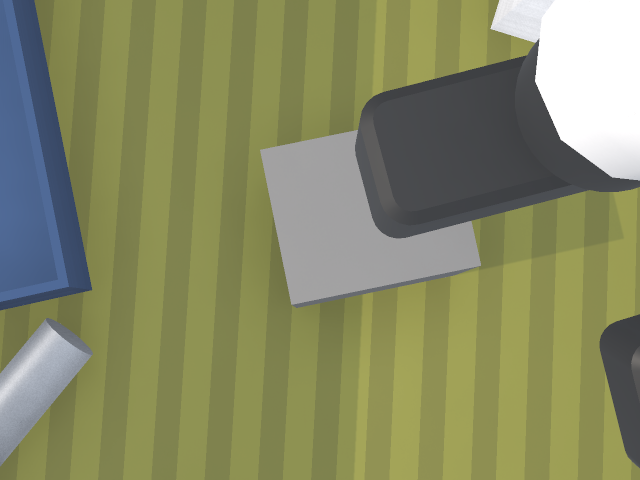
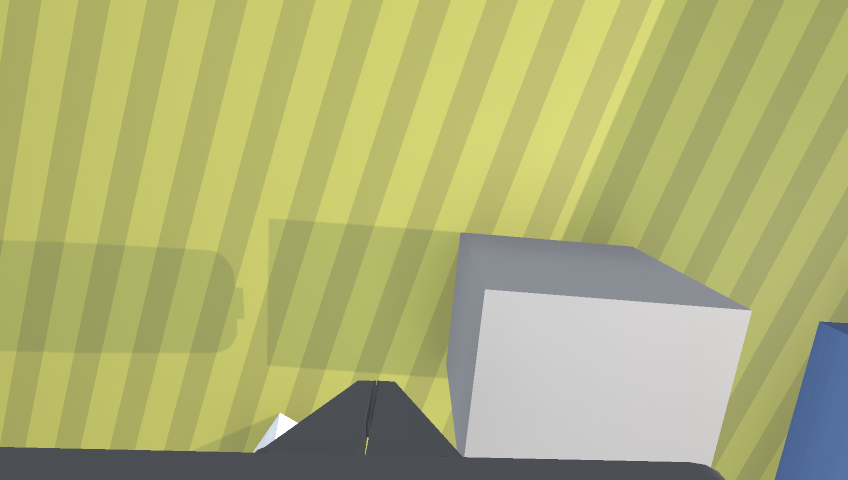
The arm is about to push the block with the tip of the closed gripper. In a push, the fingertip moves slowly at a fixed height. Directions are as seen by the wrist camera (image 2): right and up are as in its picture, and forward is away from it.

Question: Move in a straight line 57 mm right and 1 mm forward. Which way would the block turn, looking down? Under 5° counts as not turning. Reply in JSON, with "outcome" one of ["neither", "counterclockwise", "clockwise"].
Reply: {"outcome": "neither"}

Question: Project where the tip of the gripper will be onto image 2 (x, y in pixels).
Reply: (559, 385)

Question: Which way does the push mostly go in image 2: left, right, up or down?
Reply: right

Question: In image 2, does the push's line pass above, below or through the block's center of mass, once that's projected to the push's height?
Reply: Through it

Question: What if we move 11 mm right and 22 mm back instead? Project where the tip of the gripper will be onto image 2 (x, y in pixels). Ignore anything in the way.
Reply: (408, 414)

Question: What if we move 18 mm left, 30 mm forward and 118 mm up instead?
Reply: (336, 45)

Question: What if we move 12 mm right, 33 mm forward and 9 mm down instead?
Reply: (415, 384)
